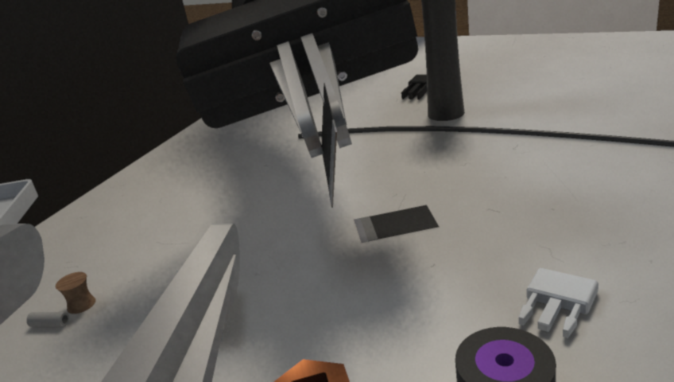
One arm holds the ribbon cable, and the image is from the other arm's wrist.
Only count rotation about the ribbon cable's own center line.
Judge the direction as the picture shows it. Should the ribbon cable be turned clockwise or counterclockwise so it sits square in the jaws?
counterclockwise

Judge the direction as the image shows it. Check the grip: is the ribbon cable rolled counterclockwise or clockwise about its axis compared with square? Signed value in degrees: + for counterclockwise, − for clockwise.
-20.0

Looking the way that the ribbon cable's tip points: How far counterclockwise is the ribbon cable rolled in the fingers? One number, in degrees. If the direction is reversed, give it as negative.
20.0
